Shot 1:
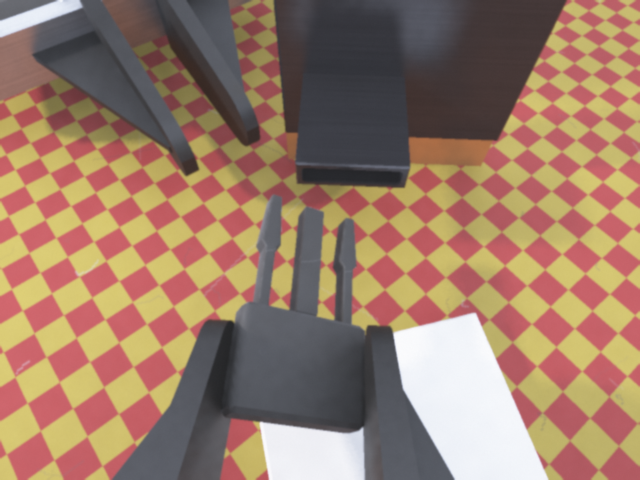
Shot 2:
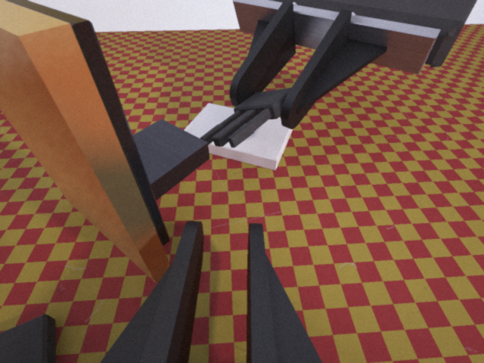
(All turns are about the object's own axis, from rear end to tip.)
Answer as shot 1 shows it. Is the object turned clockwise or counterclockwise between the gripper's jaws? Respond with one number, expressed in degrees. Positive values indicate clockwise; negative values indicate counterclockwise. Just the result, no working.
25
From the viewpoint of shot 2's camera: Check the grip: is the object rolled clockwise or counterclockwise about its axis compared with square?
Counterclockwise
